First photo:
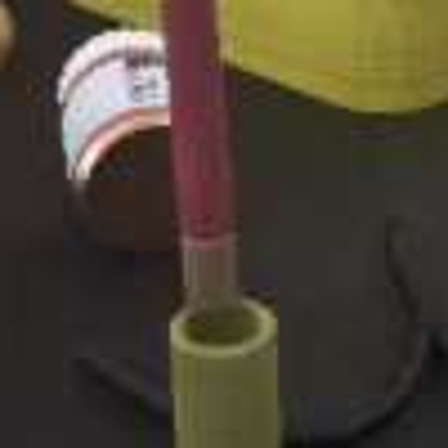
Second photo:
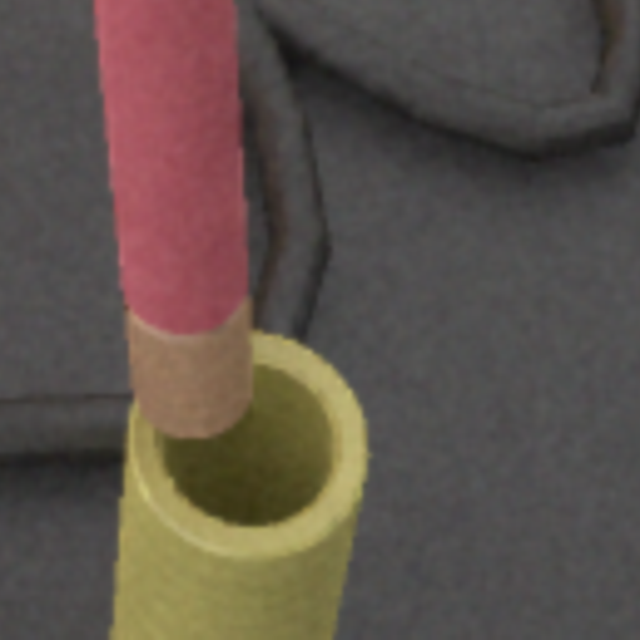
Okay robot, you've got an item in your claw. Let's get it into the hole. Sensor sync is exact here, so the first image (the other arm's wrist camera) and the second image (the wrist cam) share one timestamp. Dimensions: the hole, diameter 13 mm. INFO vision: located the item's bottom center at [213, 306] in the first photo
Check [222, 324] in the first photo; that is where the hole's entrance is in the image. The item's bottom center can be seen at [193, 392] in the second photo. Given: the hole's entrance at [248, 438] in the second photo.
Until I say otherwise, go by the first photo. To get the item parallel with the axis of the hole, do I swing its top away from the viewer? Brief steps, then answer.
If it were straight, the item would be seen about 58° from end-on
It's seen about 66° from end-on
Its top leans 66 - 58 = 8° away from the viewer, so its bottom points toward the viewer
Answer: no
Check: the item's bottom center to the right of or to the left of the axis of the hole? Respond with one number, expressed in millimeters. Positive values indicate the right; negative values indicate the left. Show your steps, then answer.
Bottom at [213, 306], hole at [222, 324]
Gap along the axis ≈ 0.6 mm
Pushed straight in, it lands at [213, 309]
Its miss has a component of 8.2 px to the left
Scale that way ≈ 5.9 px/mm
Offset = 8.2 / 5.9 = 1.4 mm
Answer: -1.4
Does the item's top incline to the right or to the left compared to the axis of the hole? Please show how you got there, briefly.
Bottom at [213, 306]
50 mm back along its center line: [189, 25]
If it were straight, that would be at [199, 37]
The difference has a component of 8.8 px to the left
At about 6.18 px/mm, that's 8.8 / 6.18 = 1.4 mm
Its top leans asin(1.4 / 50) = 2° that way, so its bottom points to the right
Answer: left
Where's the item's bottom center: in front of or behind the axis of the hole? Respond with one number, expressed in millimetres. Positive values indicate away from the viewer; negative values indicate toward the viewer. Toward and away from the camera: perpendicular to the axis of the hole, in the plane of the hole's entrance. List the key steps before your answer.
The first photo: bottom at [213, 306], hole at [222, 324]
The second photo: bottom at [193, 392], hole at [248, 438]
Let g be the gap along the axis, d the offset away from the first photo's camera, and s the offset to the right in the first photo
s ≈ -1.4 mm
In the first photo it looks 3.2 mm out along the axis: 0.84 g + 0.54 d = 3.2
In the second photo it looks -4.5 mm across the axis (right is positive): -0.71 d + 0.71 s = -4.5
Solving: g = 0.6 mm, d = 4.9 mm
Answer: 4.9
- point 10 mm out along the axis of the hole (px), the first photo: [219, 273]
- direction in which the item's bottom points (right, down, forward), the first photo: [0.06, 0.97, 0.24]
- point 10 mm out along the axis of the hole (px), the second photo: [257, 369]
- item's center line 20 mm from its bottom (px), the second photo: [181, 226]
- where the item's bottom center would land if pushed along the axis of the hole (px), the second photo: [193, 396]
